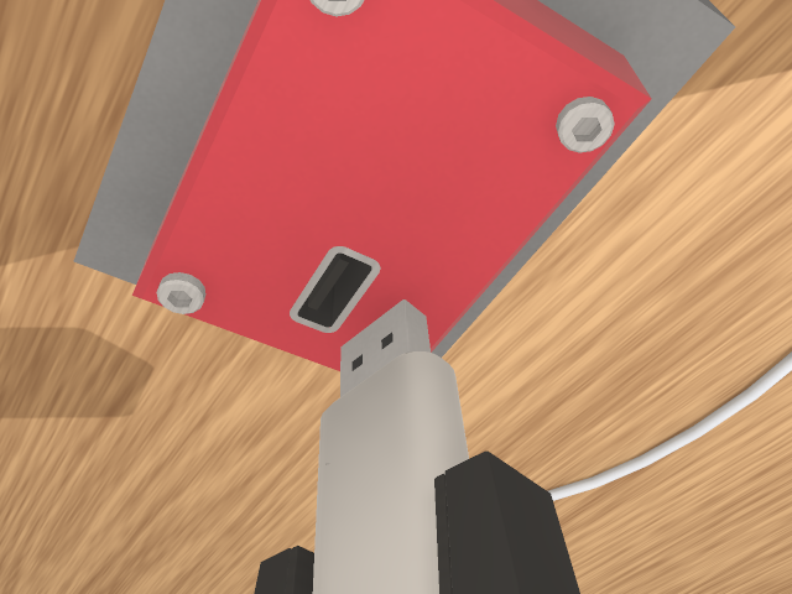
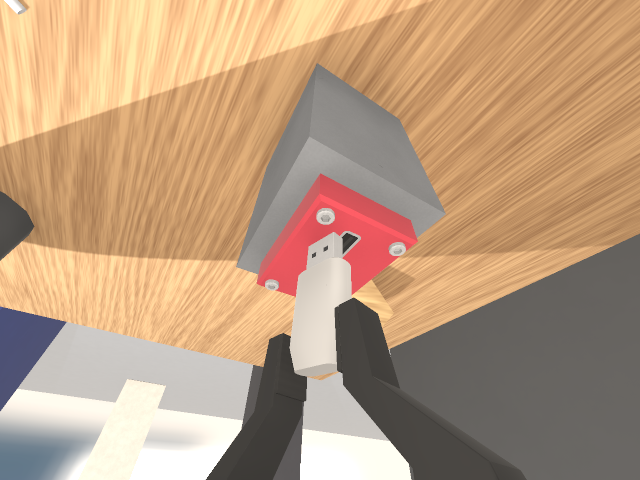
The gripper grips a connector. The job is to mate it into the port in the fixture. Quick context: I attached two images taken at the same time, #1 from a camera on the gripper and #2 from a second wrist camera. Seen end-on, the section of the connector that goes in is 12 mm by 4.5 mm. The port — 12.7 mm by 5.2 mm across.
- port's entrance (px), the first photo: [333, 291]
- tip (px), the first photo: [382, 331]
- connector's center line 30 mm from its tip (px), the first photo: [393, 527]
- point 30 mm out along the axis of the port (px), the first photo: [319, 487]
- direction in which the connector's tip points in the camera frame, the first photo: [-0.05, -0.62, 0.78]
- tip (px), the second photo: [325, 242]
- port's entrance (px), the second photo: [342, 245]
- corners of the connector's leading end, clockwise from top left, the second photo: [308, 246], [333, 231], [342, 238], [317, 252]
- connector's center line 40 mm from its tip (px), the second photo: [319, 365]
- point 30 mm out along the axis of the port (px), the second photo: [347, 322]
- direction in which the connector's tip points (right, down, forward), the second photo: [0.05, -0.75, 0.66]
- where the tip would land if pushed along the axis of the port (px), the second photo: [325, 236]
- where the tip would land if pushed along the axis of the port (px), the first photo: [382, 316]
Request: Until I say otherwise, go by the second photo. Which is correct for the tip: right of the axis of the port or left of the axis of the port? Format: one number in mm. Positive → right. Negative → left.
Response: -6.2
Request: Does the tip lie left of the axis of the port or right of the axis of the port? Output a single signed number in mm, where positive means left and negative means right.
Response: 6.2
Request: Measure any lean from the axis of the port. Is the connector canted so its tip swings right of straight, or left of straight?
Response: Right
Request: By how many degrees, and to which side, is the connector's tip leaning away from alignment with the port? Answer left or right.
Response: 2 degrees, right
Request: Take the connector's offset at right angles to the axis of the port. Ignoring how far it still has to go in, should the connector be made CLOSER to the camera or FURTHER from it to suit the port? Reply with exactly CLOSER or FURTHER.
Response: FURTHER
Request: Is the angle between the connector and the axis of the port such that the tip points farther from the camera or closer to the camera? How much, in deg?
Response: closer, 3°
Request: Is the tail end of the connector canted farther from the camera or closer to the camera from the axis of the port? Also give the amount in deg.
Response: farther, 3°
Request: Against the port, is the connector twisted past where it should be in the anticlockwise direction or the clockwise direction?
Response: clockwise
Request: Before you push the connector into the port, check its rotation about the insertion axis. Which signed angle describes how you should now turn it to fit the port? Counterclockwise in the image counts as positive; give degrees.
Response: +17°
